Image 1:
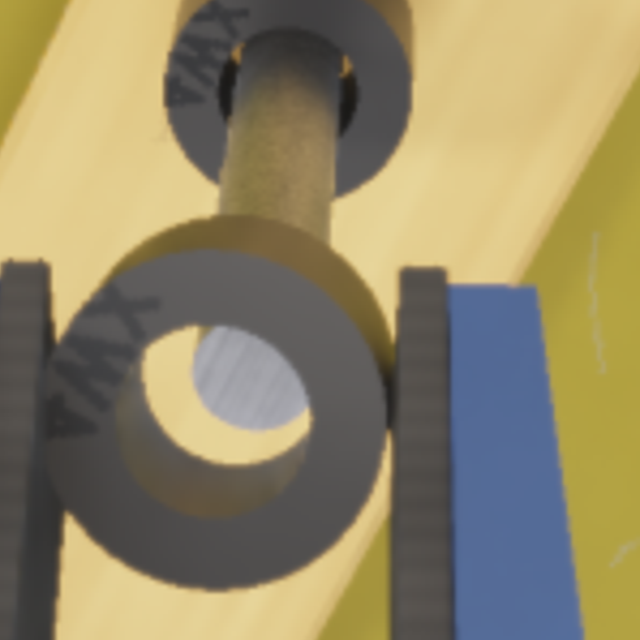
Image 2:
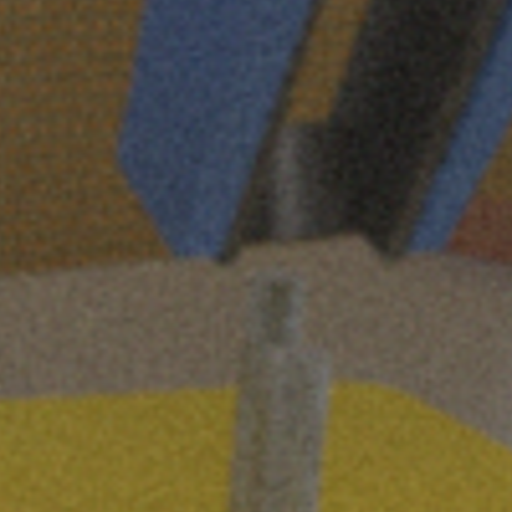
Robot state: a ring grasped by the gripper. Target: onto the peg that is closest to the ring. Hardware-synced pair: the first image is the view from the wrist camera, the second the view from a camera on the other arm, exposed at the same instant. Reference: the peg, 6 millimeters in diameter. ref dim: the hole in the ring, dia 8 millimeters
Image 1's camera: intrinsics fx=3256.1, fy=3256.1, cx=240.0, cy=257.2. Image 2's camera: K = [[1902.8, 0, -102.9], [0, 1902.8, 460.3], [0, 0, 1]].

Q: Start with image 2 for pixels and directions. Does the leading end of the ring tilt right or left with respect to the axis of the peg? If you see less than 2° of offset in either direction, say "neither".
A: right
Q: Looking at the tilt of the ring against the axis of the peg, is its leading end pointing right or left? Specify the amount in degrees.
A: right, 9°
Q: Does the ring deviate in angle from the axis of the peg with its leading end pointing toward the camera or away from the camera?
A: toward
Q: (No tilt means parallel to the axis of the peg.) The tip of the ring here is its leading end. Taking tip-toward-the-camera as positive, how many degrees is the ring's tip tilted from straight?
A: 12 degrees
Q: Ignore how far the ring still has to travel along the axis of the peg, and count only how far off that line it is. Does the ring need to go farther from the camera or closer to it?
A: Closer to the camera, by 3.6 mm.
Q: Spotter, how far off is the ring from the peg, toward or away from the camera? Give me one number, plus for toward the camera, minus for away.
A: -3.6 mm
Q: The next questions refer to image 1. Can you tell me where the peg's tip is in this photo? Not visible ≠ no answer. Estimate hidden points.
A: (255,373)
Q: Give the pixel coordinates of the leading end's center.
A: (235,374)
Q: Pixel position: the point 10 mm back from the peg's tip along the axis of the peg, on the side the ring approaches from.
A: (244,474)
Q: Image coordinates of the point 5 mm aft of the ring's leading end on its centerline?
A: (223,398)
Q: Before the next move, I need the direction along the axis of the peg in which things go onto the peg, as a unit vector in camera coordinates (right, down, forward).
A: [0.05, -0.41, 0.91]
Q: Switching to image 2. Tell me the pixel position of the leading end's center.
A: (278,242)
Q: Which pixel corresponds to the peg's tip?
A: (298,353)
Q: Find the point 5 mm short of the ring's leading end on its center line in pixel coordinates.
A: (274,186)
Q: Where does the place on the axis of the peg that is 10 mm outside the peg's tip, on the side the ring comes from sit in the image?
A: (308,242)
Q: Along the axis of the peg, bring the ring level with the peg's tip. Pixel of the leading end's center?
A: (269,341)
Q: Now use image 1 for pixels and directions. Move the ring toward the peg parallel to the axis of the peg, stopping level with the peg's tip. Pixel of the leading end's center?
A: (246,286)
